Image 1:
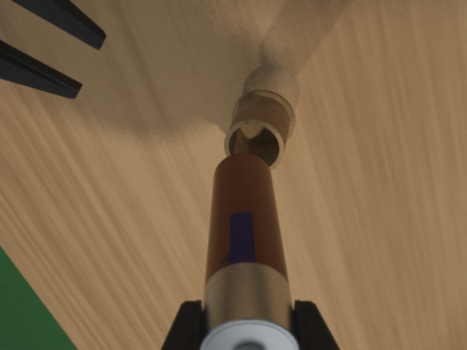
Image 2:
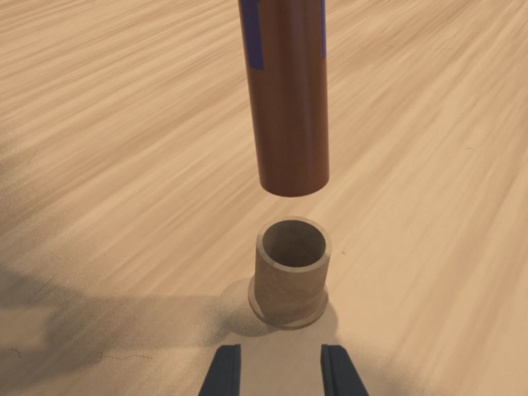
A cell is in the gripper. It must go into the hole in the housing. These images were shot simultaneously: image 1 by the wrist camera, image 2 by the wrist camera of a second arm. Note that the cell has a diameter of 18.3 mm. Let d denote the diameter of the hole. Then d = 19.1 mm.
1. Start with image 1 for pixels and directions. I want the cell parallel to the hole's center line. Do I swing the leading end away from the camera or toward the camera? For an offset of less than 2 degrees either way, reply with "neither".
Toward

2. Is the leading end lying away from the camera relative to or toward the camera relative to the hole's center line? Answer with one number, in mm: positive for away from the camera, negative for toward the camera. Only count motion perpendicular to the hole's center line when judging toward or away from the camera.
-2.3

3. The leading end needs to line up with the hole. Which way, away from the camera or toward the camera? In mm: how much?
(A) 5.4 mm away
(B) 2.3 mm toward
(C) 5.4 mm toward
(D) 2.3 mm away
D

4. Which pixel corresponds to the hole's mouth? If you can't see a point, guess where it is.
(253, 147)

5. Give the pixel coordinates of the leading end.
(242, 178)

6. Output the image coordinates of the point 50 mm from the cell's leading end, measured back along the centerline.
(247, 294)

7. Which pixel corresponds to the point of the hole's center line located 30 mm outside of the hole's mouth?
(238, 191)

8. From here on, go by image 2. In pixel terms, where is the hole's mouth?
(294, 242)

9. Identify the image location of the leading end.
(294, 178)

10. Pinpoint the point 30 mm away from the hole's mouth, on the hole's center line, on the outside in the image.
(303, 163)

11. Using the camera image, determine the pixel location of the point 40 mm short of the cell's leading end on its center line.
(282, 21)

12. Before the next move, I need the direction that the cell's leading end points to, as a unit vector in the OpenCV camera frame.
[0.10, 0.82, 0.56]

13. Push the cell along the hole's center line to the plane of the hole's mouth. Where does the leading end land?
(287, 244)

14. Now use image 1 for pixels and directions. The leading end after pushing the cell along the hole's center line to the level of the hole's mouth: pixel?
(254, 142)
